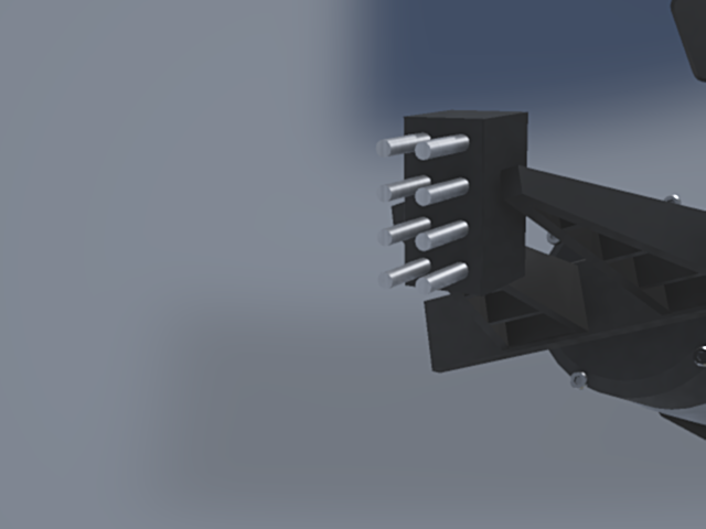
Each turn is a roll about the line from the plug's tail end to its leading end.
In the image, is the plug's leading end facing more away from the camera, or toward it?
Toward

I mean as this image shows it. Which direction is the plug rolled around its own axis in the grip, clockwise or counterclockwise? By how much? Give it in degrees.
Clockwise, 20 degrees

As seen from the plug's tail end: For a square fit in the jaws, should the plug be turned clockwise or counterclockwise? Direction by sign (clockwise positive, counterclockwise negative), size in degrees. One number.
+20

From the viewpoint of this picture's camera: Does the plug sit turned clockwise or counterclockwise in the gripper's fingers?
Clockwise

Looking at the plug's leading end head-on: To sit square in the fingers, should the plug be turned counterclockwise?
Yes
